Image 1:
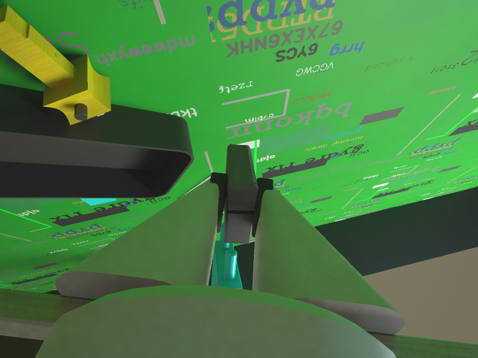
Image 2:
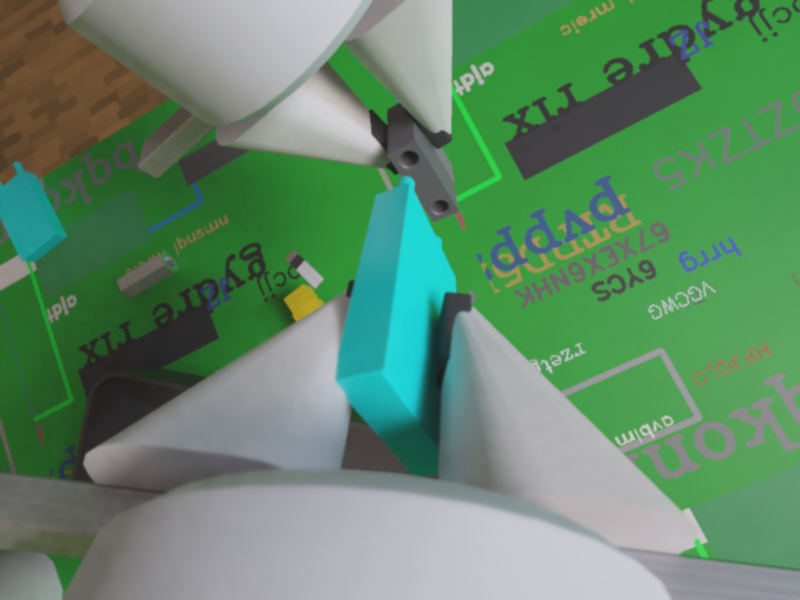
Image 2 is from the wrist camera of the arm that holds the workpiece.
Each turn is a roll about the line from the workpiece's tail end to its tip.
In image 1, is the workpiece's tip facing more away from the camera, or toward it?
Toward

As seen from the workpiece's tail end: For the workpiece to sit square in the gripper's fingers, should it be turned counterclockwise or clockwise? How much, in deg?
Clockwise, 29.6°

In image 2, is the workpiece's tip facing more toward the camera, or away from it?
Away

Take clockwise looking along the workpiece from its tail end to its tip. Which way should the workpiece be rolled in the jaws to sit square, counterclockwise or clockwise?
Clockwise
